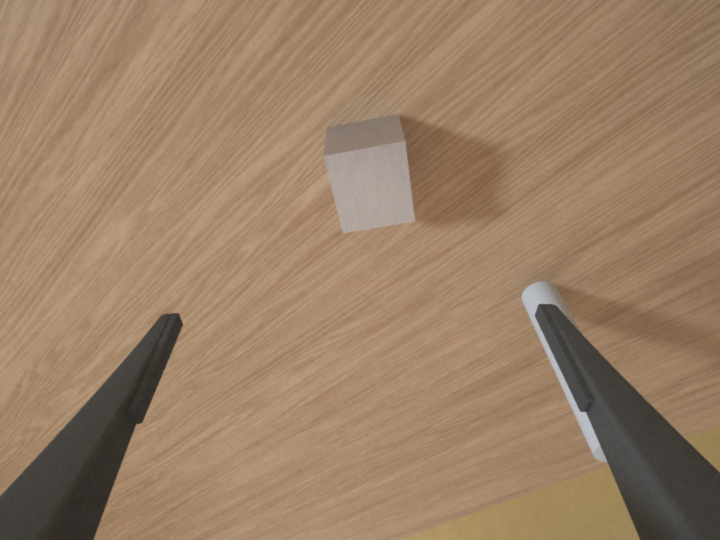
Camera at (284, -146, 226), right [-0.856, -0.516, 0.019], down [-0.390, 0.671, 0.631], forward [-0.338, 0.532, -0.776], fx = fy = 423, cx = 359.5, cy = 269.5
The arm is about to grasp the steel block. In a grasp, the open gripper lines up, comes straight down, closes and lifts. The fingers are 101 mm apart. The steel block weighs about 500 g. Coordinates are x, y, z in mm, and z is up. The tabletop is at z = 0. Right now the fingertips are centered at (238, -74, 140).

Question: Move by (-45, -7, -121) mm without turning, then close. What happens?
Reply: A finger hits the steel block on the way in.

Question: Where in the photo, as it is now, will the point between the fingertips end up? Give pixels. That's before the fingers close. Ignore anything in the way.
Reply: (434, 173)

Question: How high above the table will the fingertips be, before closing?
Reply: 19 mm

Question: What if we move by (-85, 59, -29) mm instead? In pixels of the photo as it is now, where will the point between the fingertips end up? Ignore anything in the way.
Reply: (446, 408)

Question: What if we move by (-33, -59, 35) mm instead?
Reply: (698, 315)
